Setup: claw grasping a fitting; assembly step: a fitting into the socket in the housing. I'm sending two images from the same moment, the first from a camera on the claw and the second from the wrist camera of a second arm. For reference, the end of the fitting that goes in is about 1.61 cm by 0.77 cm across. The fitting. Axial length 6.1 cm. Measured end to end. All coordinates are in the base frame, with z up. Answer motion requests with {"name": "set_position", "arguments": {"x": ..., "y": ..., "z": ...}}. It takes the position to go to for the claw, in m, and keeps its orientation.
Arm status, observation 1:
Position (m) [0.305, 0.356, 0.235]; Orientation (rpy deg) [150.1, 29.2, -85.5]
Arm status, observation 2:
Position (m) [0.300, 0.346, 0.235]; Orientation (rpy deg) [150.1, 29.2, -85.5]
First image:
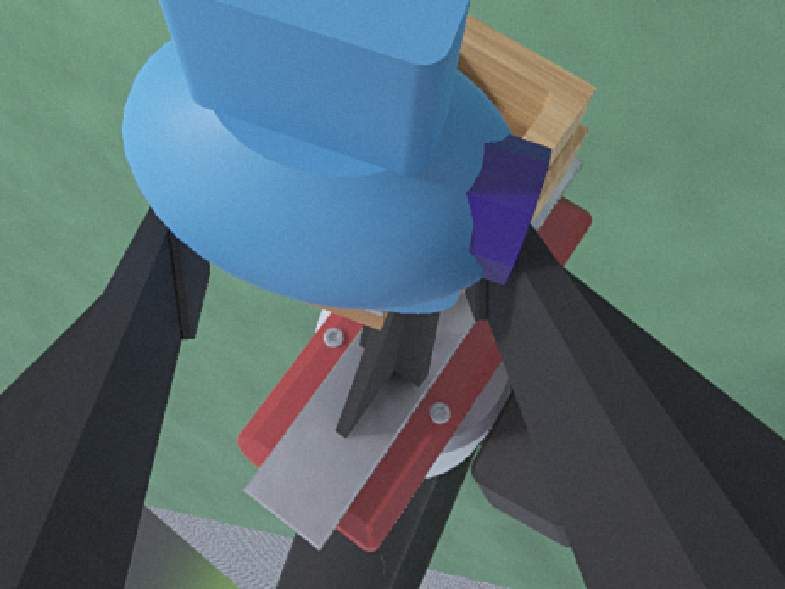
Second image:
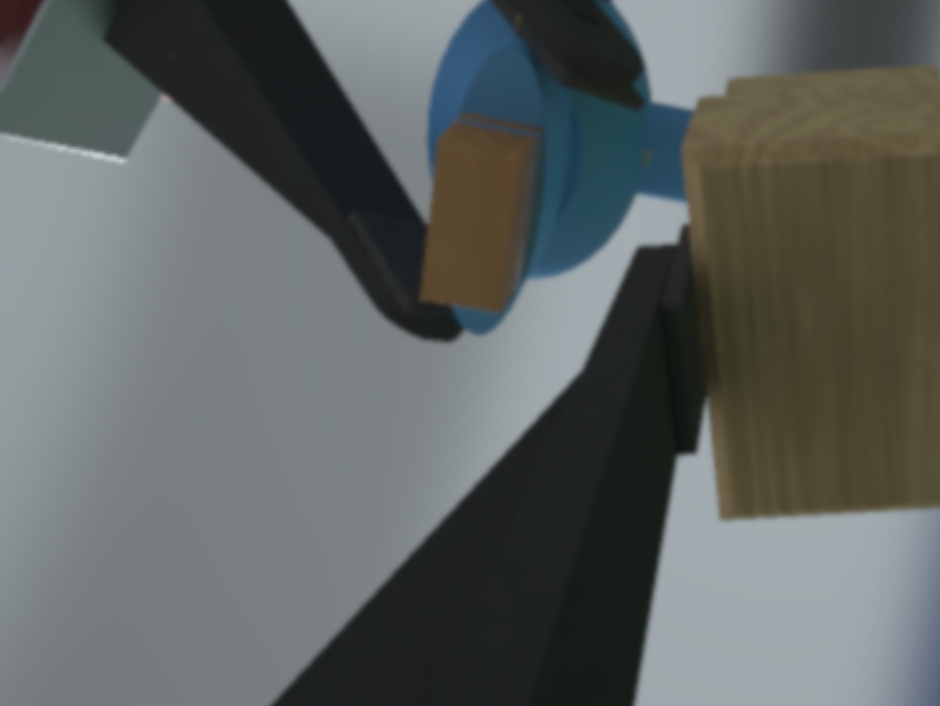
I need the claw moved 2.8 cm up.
{"name": "set_position", "arguments": {"x": 0.300, "y": 0.346, "z": 0.263}}
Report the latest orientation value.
[150.1, 29.2, -85.5]
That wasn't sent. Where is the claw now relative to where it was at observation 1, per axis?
[-0.005, -0.010, 0.000]
